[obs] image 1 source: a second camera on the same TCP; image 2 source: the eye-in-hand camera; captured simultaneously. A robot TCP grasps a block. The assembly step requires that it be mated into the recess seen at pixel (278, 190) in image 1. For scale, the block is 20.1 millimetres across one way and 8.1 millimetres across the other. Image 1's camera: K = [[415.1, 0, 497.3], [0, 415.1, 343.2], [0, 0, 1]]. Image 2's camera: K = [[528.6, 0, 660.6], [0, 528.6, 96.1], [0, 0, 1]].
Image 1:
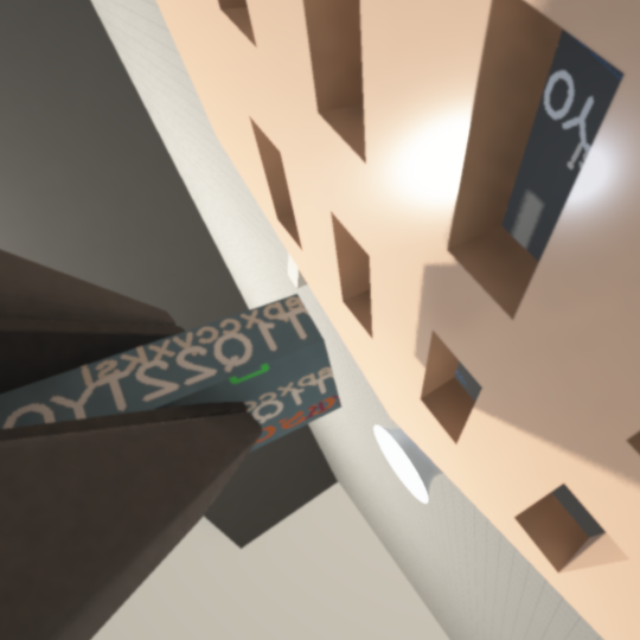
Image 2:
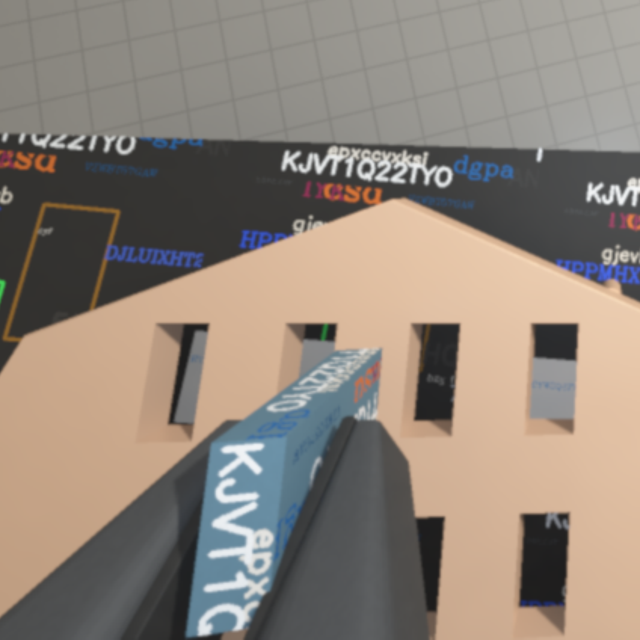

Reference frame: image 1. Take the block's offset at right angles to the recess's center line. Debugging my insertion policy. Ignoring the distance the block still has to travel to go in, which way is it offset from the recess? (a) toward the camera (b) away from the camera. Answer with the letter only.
a
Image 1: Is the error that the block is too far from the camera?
No
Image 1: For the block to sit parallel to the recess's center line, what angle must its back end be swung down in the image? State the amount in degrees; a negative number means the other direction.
+4
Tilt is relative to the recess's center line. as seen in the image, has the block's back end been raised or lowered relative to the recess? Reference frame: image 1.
it's been raised.
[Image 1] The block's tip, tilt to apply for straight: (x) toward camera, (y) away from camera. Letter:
y
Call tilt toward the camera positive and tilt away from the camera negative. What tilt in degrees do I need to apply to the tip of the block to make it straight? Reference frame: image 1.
-5°
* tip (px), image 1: (322,356)
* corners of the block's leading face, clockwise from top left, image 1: (297,293), (324,339), (341,407), (320,368)
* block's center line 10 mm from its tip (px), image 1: (248,387)
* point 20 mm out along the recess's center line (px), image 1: (154,225)
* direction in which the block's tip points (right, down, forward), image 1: [0.79, -0.40, 0.46]
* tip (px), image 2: (354,406)
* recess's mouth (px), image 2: (552,378)
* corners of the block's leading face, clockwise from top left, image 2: (336,350), (382,347), (373,463), (324,467)
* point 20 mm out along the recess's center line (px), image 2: (539,419)
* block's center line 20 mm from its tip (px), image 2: (306,459)
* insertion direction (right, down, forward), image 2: [-0.10, 0.16, 0.98]
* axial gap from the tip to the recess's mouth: 11.3 mm
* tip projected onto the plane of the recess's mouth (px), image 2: (380,383)
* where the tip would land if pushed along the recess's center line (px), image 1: (389,322)
